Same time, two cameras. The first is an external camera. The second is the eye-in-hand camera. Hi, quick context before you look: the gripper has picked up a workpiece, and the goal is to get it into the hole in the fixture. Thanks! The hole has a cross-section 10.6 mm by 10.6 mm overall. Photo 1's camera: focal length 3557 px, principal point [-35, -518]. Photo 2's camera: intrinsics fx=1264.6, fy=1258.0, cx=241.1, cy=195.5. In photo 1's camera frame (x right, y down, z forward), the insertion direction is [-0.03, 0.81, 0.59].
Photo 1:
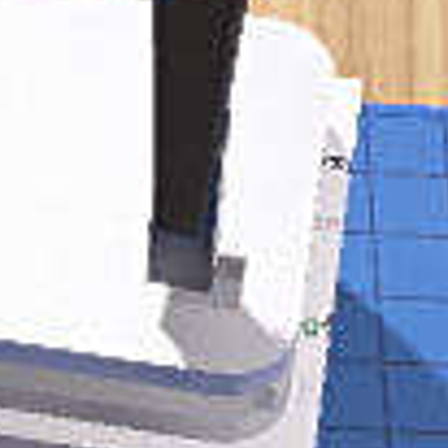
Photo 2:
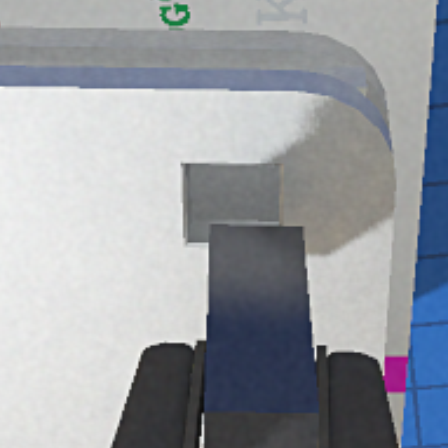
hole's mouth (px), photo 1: [208, 277]
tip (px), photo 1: [182, 262]
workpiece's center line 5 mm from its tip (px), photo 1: [184, 241]
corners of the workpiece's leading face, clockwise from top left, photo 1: [156, 230], [221, 242], [210, 294], [144, 282]
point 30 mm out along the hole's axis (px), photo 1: [222, 142]
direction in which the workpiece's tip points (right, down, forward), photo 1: [-0.02, 0.78, 0.62]
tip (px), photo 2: [254, 263]
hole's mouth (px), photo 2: [232, 206]
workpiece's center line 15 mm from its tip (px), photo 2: [256, 347]
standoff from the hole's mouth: 6 mm
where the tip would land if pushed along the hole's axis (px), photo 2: [256, 236]
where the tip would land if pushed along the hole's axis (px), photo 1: [180, 286]
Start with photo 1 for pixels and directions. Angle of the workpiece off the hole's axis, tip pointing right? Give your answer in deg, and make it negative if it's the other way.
0
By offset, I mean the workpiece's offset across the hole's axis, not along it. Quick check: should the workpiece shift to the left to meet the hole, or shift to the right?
It should shift to the right.
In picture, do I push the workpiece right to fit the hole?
Yes
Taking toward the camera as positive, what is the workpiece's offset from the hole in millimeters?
2 mm
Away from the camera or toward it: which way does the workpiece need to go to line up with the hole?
away
